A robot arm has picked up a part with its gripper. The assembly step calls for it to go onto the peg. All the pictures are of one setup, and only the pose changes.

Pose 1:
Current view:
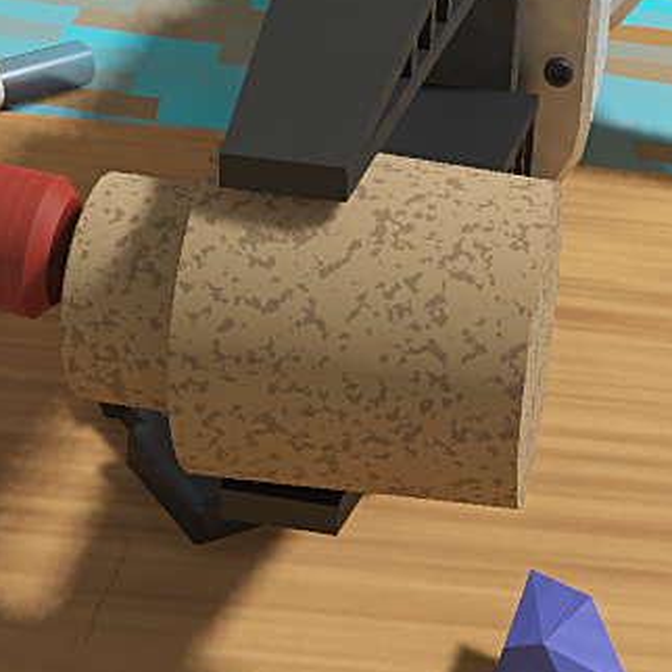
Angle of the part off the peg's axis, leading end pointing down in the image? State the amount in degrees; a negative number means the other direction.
4
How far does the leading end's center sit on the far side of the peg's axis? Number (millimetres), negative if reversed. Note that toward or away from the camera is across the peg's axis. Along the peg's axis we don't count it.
3.6
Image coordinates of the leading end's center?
[98, 285]
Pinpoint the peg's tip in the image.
[65, 251]

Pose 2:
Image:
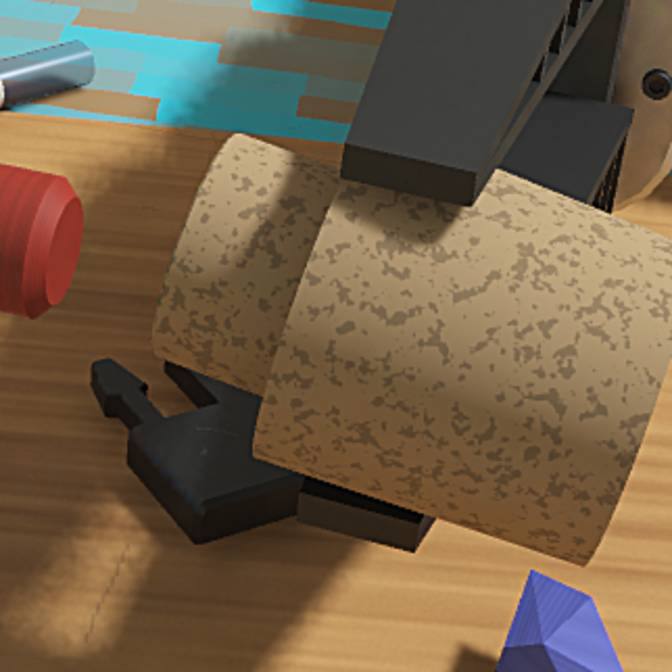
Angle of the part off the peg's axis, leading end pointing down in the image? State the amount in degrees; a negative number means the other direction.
-8
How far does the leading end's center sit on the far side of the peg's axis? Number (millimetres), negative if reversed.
-3.4
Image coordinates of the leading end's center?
[196, 244]
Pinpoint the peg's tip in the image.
[65, 251]

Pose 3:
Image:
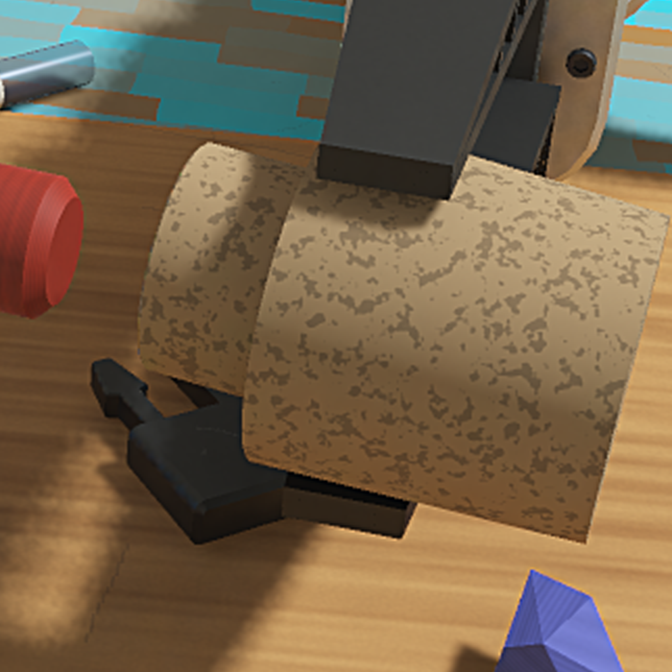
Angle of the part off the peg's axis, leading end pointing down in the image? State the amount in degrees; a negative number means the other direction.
-3
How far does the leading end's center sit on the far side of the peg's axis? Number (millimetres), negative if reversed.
-1.3
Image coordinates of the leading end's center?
[179, 256]
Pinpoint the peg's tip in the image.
[65, 251]

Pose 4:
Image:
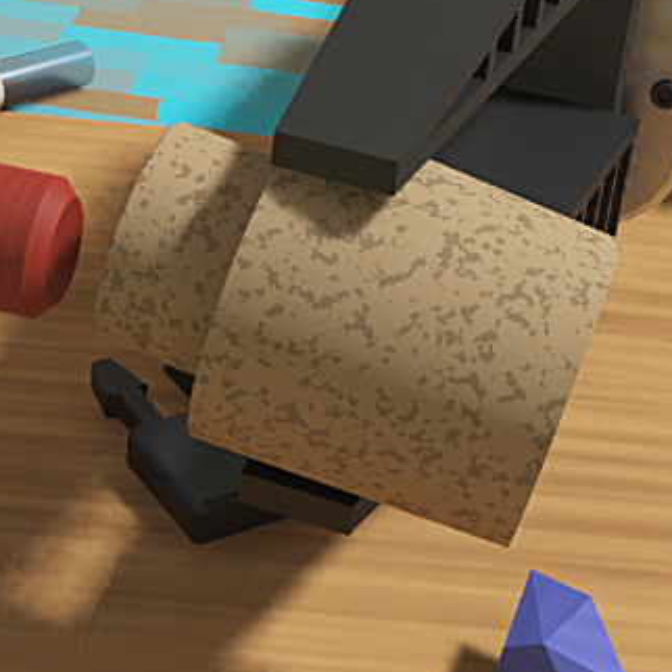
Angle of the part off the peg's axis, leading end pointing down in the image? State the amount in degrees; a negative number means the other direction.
-9
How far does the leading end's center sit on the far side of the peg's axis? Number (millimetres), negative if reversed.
1.8
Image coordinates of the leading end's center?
[140, 229]
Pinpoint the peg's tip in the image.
[65, 251]
